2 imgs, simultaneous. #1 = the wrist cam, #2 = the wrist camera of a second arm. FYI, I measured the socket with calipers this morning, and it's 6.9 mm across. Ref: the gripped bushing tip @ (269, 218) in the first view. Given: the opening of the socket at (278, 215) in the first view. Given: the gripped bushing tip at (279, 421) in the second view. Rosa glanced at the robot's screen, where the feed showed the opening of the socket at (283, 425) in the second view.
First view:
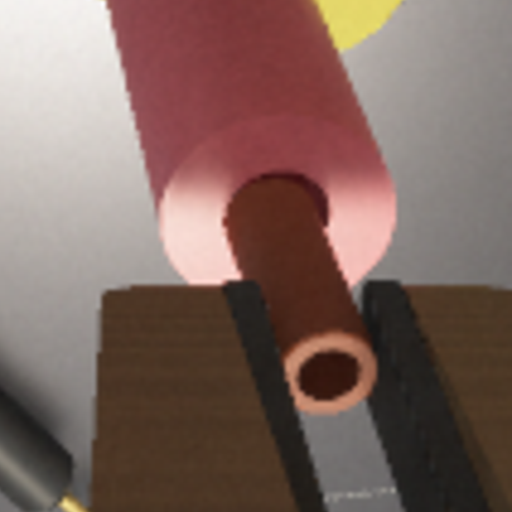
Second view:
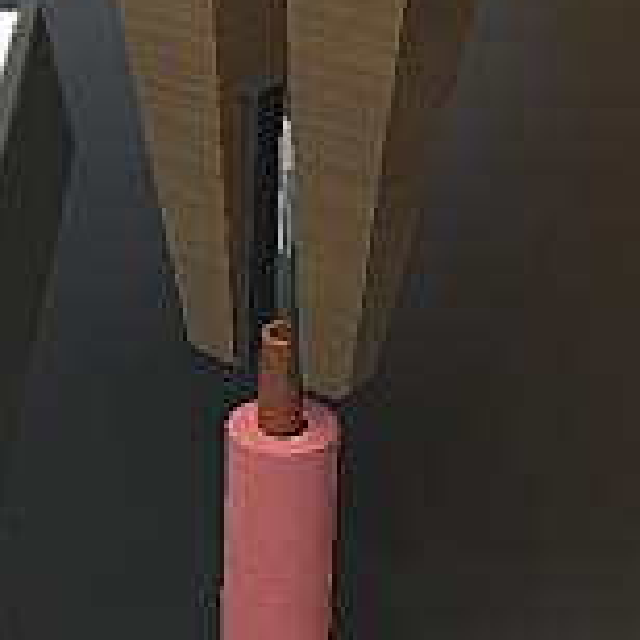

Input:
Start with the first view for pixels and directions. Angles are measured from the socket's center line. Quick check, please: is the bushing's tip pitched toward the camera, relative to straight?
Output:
Yes

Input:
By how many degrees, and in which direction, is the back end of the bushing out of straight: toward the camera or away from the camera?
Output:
2.8°, away from the camera
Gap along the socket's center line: 0 mm
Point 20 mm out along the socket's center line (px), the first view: (348, 428)
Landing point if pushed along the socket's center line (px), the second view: (279, 423)
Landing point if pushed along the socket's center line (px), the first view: (268, 215)
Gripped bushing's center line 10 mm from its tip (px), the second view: (282, 360)
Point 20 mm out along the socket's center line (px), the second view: (287, 297)

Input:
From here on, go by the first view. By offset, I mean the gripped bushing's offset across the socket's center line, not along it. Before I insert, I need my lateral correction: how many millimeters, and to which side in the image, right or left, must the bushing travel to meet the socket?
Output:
1 mm, right

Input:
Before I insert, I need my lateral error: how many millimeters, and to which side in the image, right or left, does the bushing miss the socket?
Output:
1 mm, left
